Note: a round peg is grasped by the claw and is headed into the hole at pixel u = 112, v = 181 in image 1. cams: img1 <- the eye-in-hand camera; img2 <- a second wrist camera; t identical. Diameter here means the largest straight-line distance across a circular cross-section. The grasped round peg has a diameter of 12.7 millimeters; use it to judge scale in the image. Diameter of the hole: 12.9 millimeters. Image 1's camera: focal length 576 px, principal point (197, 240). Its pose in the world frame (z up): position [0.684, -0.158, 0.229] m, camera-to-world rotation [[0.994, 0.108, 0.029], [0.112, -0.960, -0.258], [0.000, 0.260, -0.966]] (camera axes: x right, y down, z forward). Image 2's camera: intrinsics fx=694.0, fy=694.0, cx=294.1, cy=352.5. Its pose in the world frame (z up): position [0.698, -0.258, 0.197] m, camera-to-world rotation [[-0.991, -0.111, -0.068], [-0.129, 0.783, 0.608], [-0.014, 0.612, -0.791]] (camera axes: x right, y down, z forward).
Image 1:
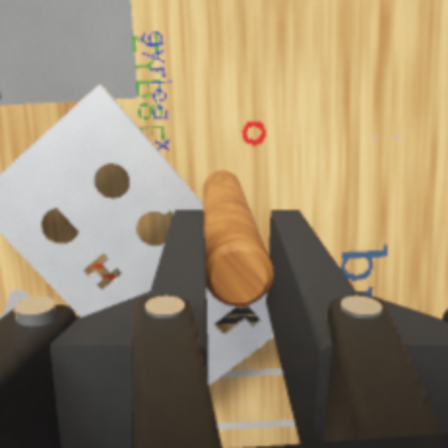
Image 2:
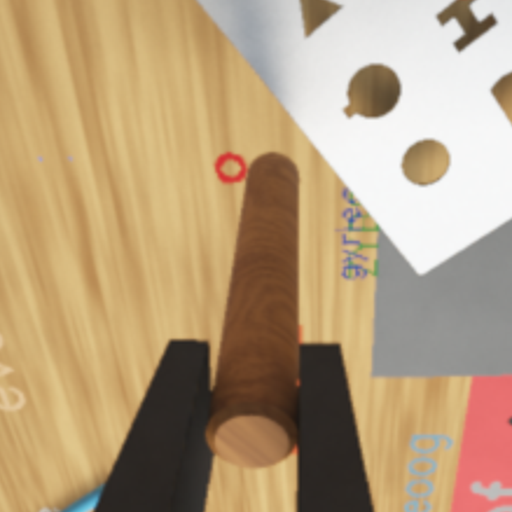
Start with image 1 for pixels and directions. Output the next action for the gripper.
Shift the round peg 38.1 mm left. Then slide it straight in.
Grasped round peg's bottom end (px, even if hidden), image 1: (221, 188)
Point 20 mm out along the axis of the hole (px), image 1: (103, 191)
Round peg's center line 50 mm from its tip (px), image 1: (228, 224)
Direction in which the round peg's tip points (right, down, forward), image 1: [0.01, -0.27, 0.96]
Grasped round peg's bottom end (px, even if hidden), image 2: (273, 175)
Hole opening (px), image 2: (425, 162)
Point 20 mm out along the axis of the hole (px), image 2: (437, 197)
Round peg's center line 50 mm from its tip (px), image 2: (264, 286)
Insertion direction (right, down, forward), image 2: [0.01, -0.61, 0.79]
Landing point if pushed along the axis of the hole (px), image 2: (275, 157)
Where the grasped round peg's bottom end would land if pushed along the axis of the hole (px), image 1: (220, 182)
